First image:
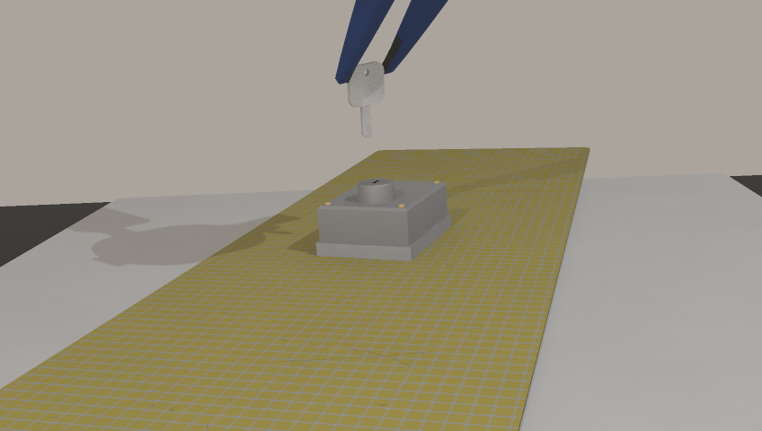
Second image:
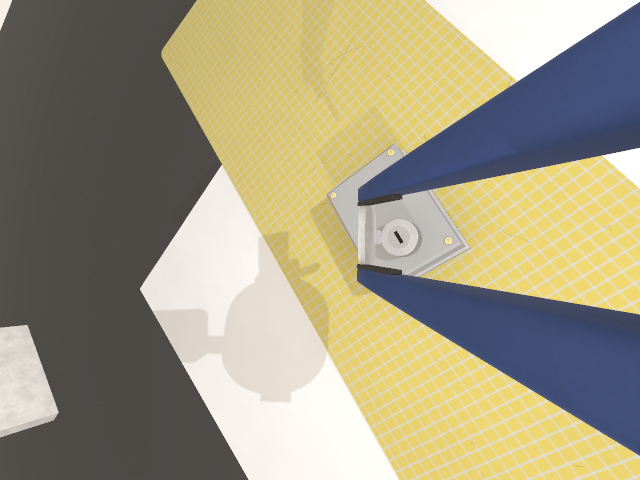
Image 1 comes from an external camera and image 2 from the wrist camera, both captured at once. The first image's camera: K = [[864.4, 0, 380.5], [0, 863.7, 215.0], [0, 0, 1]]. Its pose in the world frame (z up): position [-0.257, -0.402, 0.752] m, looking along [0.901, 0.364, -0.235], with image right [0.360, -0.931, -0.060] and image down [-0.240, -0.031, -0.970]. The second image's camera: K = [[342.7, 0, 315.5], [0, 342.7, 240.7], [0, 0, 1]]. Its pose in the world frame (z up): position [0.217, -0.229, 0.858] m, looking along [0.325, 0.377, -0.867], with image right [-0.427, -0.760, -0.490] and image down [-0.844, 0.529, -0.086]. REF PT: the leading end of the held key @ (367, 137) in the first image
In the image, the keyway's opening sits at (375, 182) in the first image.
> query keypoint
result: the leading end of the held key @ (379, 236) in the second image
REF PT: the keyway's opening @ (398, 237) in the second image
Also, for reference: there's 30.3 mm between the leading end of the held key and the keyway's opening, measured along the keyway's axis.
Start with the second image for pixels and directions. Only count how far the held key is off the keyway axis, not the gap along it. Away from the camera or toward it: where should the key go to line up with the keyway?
Toward it
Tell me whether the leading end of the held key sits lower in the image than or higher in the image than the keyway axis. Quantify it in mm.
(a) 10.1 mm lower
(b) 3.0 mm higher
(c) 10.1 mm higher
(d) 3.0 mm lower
d
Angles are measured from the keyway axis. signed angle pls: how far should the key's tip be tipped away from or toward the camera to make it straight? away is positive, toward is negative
-11°
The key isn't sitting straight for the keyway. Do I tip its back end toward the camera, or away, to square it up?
Away
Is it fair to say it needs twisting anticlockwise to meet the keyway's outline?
Yes
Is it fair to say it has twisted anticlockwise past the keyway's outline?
No
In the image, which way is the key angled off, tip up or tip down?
Tip up
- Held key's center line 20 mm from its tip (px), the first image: (366, 108)
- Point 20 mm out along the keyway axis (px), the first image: (373, 152)
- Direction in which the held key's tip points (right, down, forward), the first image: [0.03, 0.91, 0.41]
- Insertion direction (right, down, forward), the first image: [0.06, 0.97, 0.23]
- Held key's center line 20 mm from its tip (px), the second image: (373, 235)
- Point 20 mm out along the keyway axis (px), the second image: (389, 234)
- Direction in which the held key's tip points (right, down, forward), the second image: [0.34, 0.00, 0.94]
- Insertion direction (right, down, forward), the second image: [0.49, 0.09, 0.87]
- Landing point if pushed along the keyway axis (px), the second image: (395, 240)
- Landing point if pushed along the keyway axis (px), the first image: (370, 182)
